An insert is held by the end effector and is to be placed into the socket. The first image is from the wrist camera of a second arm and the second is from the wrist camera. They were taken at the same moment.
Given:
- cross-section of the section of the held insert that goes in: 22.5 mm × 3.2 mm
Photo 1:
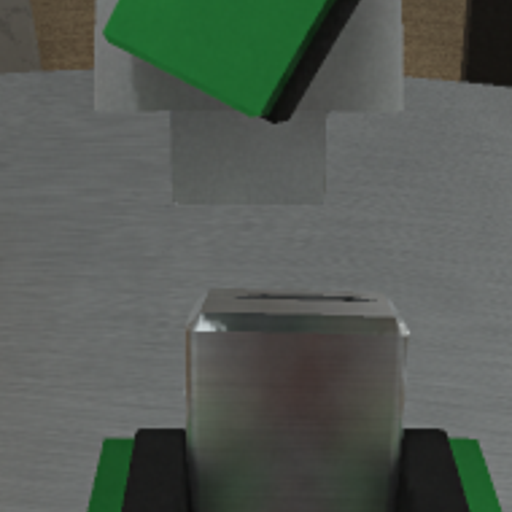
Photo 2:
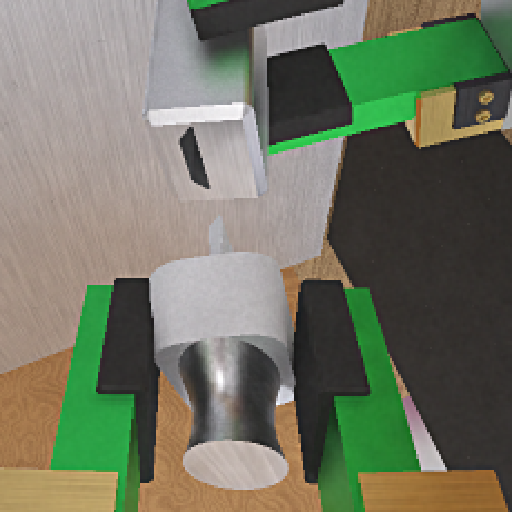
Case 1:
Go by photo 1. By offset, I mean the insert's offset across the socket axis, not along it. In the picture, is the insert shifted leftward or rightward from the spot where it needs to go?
It's shifted leftward.
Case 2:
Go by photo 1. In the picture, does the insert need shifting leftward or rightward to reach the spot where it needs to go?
It needs shifting rightward.
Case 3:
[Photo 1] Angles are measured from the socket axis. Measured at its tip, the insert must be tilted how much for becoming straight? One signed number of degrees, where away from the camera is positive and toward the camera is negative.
-6°
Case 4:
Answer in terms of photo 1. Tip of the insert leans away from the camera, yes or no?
Yes
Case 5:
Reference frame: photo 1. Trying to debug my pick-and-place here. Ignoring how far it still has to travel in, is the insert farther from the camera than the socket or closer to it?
Closer
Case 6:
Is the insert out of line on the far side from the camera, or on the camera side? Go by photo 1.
On the camera side, 5 mm.
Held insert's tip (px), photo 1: (248, 202)
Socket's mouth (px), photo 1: (305, 297)
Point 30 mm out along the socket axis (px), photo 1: (310, 109)
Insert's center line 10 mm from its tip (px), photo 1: (248, 137)
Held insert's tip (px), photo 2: (222, 242)
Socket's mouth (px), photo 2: (193, 160)
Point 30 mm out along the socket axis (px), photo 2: (185, 284)
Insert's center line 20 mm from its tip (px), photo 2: (228, 327)
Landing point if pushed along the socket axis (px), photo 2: (224, 182)
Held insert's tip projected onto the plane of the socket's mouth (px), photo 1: (247, 303)
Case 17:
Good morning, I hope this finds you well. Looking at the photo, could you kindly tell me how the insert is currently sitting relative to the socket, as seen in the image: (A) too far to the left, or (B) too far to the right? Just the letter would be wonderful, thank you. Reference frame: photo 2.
B
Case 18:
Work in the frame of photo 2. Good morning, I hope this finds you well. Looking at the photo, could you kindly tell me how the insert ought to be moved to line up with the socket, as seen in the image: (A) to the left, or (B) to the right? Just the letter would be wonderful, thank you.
A
